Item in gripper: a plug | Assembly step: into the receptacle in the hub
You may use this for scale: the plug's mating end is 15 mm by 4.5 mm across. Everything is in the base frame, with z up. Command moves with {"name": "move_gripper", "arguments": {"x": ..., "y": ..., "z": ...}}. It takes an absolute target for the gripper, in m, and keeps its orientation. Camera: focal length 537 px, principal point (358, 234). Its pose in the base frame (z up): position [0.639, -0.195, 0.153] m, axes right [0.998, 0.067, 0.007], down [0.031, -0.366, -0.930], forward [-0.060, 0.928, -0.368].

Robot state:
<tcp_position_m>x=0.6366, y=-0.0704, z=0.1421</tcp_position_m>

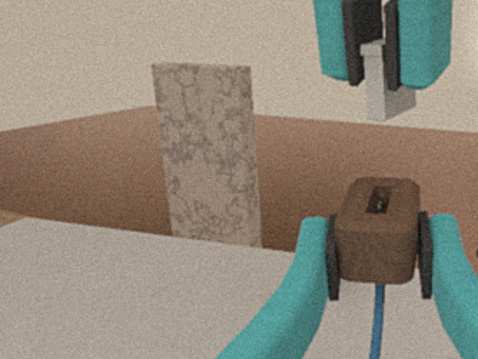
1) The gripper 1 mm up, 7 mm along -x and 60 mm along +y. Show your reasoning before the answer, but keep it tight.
Now at x=0.6366, y=-0.0704, z=0.1421
Move by x=-0.0070, y=0.0600, z=0.0010
x: 0.6366 - 0.0070 = 0.6296
y: -0.0704 + 0.0600 = -0.0104
z: 0.1421 + 0.0010 = 0.1431
Final answer: {"name": "move_gripper", "arguments": {"x": 0.6296, "y": -0.0104, "z": 0.1431}}
